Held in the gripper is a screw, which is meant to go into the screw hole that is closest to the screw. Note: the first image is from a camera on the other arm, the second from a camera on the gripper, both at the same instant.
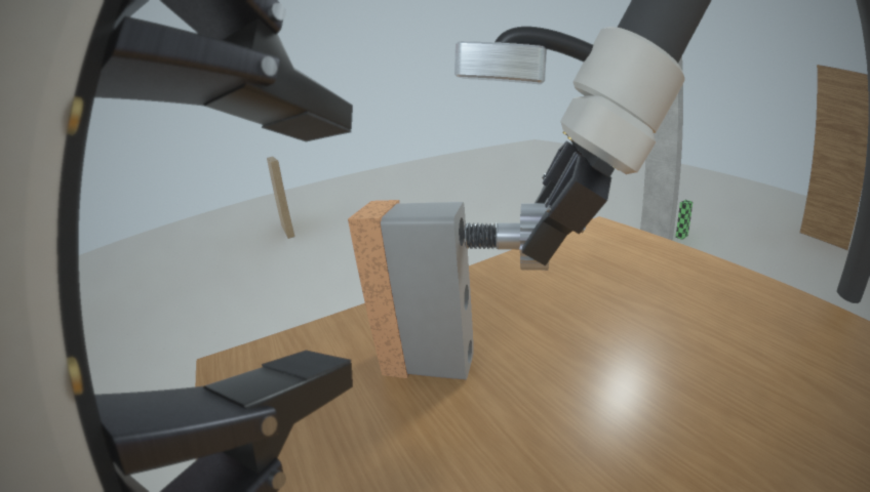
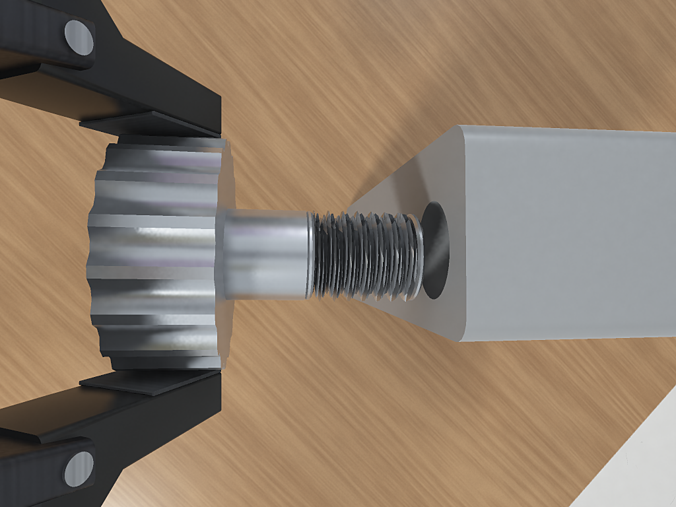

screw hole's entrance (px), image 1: x=461, y=231
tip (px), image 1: x=466, y=235
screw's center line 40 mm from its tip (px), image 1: x=520, y=236
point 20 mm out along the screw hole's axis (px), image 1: x=488, y=231
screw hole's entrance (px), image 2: x=432, y=250
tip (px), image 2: x=413, y=257
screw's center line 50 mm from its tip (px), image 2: x=181, y=253
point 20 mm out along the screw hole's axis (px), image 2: x=340, y=250
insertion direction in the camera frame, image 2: [0.99, 0.00, 0.13]
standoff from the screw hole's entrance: 3 mm
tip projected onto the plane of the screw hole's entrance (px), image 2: x=426, y=257
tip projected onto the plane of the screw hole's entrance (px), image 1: x=462, y=235

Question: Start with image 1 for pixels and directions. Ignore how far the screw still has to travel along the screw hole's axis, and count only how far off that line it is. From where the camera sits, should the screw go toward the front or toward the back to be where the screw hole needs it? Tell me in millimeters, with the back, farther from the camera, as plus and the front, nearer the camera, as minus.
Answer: -3 mm

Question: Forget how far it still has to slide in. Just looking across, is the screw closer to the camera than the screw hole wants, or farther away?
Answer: farther away

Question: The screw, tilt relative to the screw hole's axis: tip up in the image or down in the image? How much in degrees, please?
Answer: 0°

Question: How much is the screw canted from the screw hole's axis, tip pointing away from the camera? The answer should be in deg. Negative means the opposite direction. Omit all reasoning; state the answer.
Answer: 1

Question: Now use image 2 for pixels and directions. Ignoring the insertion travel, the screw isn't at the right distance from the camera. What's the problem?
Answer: It's too far from the camera.

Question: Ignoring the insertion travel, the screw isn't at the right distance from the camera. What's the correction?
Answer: Bring it closer to the camera.

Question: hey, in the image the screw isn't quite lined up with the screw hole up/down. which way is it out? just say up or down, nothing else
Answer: down

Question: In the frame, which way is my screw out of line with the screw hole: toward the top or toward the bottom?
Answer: bottom
